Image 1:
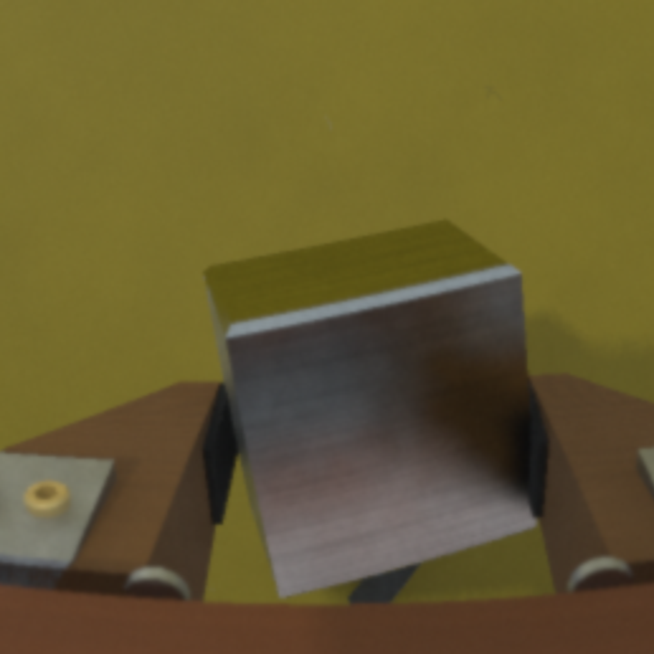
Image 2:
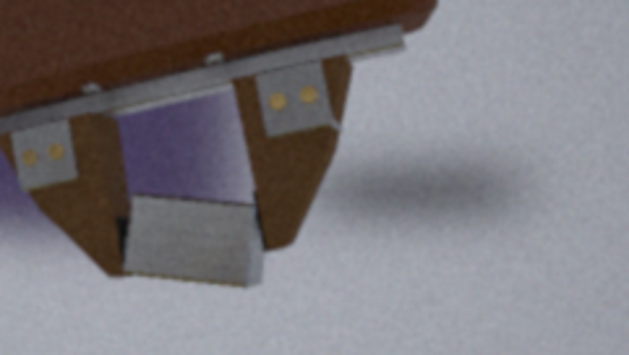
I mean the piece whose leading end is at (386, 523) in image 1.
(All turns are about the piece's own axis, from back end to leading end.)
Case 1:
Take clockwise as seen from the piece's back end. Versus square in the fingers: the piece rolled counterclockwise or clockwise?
Counterclockwise
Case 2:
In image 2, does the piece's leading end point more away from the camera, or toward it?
Toward
